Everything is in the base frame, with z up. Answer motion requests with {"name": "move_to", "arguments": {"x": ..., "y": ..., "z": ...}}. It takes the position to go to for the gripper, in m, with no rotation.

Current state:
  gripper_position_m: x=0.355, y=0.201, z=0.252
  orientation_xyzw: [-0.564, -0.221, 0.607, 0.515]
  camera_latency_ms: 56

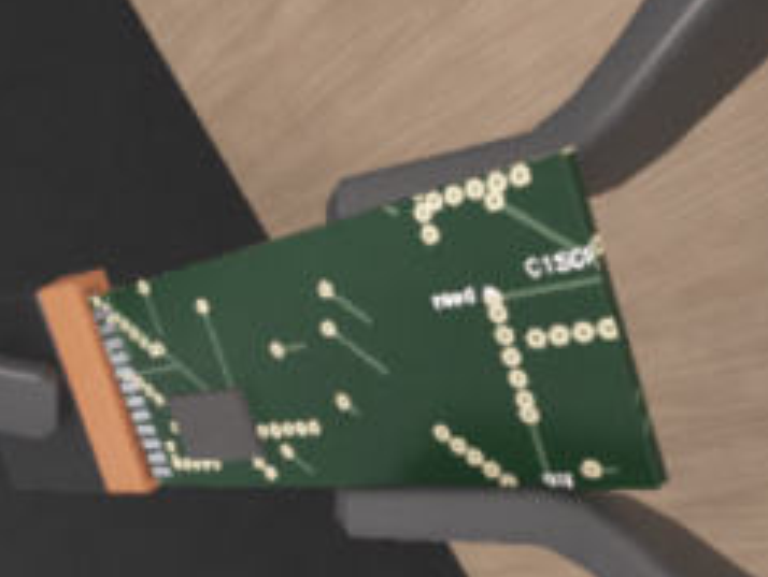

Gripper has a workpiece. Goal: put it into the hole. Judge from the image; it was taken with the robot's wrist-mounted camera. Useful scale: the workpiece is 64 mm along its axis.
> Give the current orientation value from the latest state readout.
[-0.564, -0.221, 0.607, 0.515]
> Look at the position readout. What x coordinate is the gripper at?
0.355 m
